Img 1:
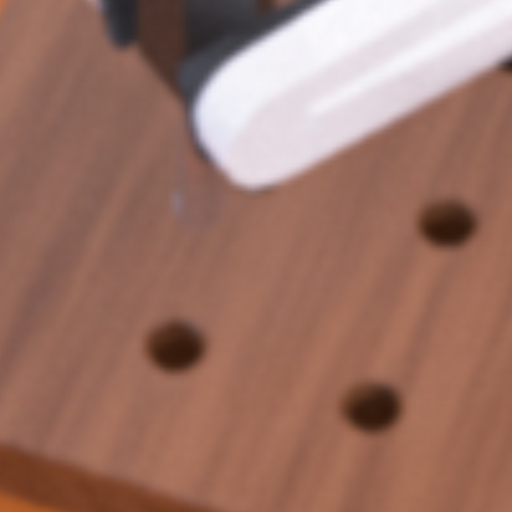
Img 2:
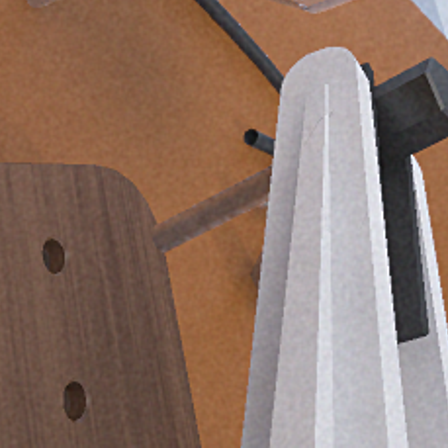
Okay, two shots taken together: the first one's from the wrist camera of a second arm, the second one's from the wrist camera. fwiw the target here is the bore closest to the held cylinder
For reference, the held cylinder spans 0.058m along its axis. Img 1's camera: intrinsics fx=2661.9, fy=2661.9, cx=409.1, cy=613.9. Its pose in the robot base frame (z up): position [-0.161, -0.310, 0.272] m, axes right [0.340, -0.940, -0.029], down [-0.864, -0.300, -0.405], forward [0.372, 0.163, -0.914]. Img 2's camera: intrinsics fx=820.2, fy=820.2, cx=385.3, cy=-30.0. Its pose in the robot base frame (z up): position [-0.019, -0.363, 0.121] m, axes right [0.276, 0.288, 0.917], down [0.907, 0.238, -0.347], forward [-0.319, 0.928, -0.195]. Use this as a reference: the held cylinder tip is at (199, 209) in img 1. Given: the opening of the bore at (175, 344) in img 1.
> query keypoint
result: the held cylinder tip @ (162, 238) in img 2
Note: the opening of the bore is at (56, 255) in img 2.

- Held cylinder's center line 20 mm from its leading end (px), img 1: (202, 124)
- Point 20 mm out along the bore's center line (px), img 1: (154, 247)
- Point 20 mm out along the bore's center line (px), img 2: (151, 223)
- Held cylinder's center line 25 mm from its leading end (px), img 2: (277, 179)
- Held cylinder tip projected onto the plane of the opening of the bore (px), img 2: (44, 276)
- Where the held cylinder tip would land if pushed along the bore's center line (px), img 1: (221, 329)
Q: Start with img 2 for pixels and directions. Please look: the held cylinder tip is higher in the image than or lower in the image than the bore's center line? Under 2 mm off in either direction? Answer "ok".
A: Lower
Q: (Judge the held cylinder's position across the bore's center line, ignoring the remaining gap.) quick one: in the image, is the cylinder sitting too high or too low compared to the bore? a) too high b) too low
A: b
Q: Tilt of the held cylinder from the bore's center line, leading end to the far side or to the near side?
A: Far side
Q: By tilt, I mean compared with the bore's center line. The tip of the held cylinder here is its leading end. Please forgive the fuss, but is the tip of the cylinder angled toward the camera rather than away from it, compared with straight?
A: No
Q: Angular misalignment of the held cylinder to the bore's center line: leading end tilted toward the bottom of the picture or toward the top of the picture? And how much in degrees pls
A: 7° down
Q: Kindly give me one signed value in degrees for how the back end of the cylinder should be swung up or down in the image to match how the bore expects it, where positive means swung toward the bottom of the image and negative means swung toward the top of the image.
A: +7°
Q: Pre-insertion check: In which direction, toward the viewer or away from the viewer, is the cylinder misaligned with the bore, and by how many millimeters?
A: Toward the viewer, 4.4 mm
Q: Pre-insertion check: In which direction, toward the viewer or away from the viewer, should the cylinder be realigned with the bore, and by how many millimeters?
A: Away from the viewer, 4.4 mm
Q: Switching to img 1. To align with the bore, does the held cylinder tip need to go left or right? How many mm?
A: 5.2 mm left
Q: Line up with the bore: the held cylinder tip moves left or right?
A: Left
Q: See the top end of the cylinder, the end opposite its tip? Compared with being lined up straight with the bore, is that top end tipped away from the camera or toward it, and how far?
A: Toward the camera, 10 degrees.
